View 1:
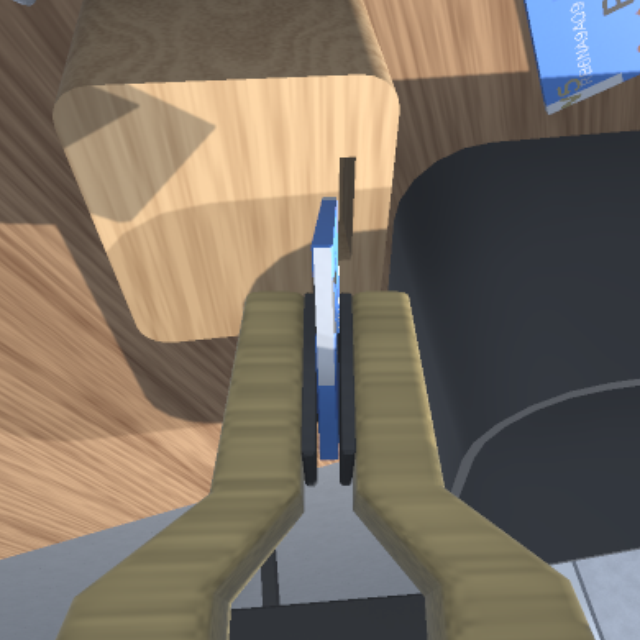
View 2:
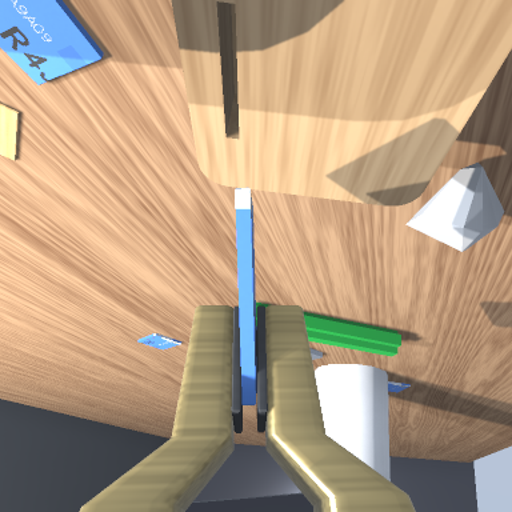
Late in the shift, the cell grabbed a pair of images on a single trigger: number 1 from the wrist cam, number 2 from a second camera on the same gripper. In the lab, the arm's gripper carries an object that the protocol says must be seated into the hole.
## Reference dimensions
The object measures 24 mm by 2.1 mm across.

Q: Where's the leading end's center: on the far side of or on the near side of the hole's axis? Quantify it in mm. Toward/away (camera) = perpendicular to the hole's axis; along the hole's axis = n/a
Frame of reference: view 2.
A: 4.5 mm to the far side

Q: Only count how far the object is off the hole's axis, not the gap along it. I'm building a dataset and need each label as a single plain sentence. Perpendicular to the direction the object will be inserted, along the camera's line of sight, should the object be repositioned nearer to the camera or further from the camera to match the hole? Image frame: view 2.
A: It should be repositioned nearer to the camera.

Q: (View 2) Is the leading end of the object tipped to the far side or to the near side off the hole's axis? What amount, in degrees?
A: 30.9° to the near side

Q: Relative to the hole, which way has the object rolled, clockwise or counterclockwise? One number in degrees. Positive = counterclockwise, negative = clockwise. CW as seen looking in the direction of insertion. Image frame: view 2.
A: 0.0

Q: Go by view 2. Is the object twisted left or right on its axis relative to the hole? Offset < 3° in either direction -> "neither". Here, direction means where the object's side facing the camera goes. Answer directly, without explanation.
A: neither
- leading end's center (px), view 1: [331, 275]
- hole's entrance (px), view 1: [346, 213]
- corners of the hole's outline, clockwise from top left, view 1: [339, 157], [355, 156], [351, 259], [337, 260]
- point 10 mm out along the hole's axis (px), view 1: [354, 252]
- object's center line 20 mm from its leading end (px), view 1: [328, 320]
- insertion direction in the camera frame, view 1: [-0.17, -0.77, 0.61]
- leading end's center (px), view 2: [245, 198]
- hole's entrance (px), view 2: [229, 81]
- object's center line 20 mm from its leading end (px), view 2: [249, 315]
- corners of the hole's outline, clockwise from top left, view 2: [216, 1], [235, 3], [239, 139], [225, 137]
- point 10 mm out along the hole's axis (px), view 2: [221, 124]
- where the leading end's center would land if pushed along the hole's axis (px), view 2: [259, 112]
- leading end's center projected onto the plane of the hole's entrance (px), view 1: [316, 191]

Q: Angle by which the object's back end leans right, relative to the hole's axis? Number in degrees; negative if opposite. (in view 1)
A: -2.8

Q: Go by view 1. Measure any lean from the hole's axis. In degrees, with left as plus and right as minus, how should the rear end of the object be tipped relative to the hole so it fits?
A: -2.8°
